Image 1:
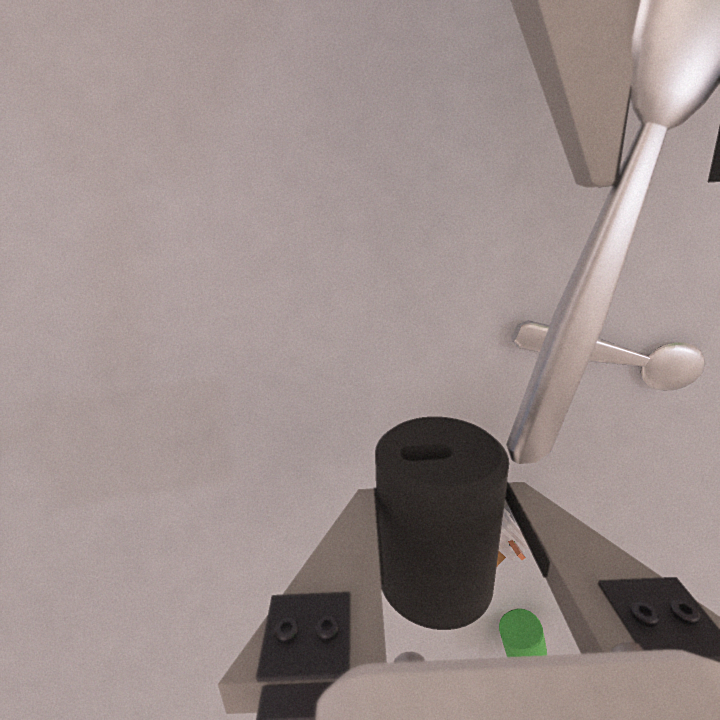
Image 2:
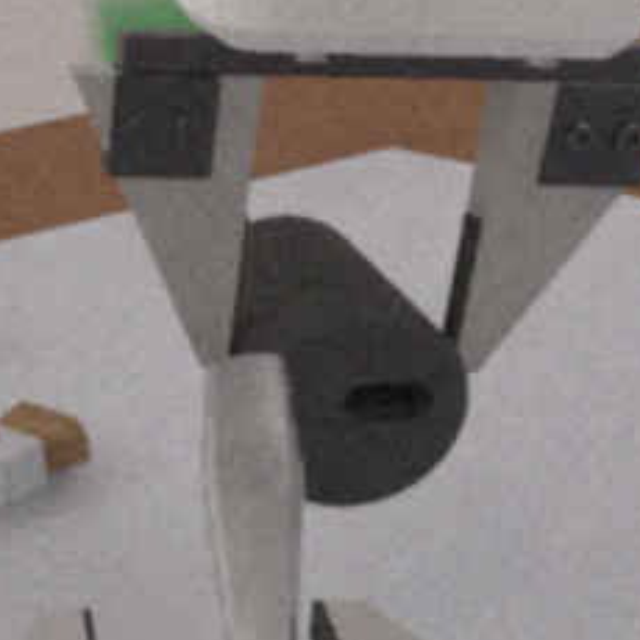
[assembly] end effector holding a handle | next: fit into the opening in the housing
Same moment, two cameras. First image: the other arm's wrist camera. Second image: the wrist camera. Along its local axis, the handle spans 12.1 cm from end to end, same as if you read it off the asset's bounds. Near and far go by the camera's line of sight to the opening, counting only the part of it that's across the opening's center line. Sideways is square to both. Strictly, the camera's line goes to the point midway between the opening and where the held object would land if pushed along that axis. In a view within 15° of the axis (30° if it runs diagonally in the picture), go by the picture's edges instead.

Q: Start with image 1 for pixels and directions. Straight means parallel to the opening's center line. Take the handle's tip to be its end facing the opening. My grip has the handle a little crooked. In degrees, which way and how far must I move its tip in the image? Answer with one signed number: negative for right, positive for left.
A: -11°
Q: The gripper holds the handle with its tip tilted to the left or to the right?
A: The tip is tilted to the left.
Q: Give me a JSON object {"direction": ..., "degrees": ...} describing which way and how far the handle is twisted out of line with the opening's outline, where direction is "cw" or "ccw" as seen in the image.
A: {"direction": "ccw", "degrees": 14}
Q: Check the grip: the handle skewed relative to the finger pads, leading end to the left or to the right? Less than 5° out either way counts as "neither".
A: left
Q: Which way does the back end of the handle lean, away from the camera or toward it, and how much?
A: Away from the camera, 4 degrees.
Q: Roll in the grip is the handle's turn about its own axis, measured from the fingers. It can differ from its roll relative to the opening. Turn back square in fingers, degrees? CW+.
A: +12°
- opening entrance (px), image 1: [425, 452]
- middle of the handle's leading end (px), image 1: [524, 459]
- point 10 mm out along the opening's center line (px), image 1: [426, 422]
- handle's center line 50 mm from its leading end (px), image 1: [595, 276]
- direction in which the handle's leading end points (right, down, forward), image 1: [-0.17, 0.91, 0.37]
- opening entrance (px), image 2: [388, 403]
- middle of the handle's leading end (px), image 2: [245, 364]
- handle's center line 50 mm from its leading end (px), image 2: [254, 529]
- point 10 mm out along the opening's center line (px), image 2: [410, 431]
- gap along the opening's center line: 1.5 mm
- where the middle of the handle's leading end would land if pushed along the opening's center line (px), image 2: [243, 360]
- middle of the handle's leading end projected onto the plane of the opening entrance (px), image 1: [523, 464]
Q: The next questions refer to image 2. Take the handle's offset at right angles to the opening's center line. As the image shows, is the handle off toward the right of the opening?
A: No
